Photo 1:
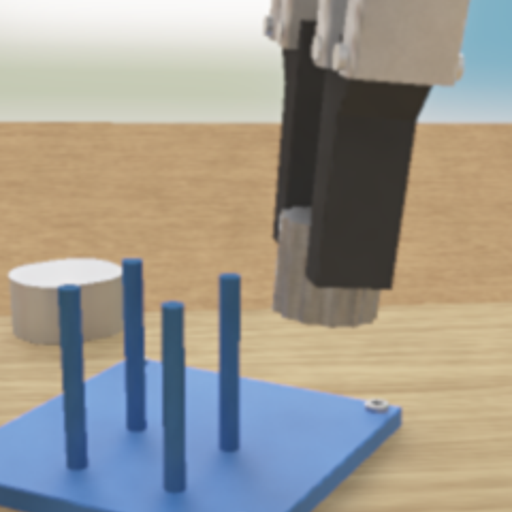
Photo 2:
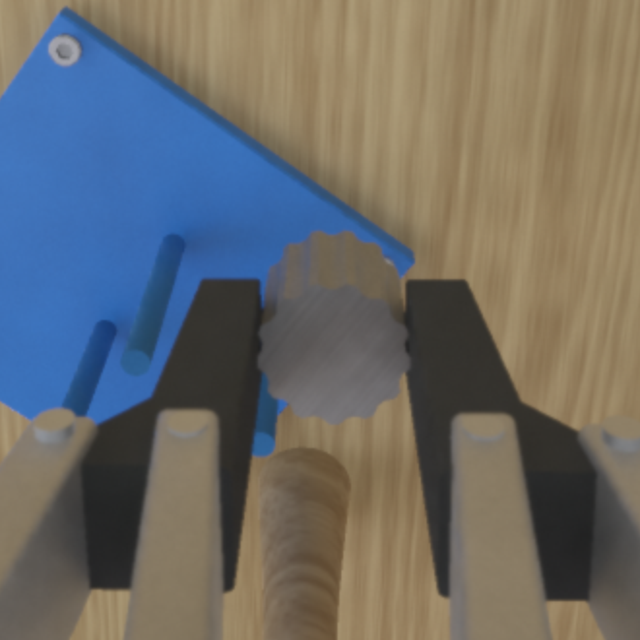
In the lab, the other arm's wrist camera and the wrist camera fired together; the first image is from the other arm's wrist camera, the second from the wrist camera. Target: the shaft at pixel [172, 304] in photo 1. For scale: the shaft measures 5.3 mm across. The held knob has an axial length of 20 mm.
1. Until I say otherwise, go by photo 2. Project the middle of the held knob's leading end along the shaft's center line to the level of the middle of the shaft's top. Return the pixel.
(332, 290)
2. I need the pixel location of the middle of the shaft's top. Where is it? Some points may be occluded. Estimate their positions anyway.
(260, 444)
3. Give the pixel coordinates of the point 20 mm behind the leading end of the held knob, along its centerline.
(333, 353)
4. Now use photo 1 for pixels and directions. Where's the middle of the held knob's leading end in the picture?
(324, 312)
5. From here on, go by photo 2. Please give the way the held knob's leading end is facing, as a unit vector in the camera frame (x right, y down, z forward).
[0.06, -0.23, 0.97]
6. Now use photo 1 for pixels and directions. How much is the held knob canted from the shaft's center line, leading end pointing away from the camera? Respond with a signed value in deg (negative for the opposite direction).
-1
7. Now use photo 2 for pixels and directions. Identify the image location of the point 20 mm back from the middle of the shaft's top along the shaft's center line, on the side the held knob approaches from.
(252, 527)
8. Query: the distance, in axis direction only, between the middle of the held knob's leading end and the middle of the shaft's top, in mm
1 mm
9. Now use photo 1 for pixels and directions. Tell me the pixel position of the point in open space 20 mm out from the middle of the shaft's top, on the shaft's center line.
(171, 214)
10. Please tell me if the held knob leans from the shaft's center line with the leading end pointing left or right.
left
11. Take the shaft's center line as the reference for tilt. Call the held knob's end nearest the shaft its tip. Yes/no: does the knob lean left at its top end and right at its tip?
no
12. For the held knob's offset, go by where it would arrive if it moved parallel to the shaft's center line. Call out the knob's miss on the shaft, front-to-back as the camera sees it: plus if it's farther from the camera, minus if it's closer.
-7 mm
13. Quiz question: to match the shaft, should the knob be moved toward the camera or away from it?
Away from it
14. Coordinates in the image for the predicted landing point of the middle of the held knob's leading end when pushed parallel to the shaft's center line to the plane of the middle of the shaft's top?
(324, 316)
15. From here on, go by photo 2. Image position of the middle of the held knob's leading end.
(332, 293)
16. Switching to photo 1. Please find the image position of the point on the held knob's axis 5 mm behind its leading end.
(326, 289)
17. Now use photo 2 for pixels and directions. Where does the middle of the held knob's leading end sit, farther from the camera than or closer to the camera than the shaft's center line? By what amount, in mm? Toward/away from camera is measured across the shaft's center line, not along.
closer, 32 mm
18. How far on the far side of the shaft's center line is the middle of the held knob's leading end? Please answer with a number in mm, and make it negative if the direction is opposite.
-32
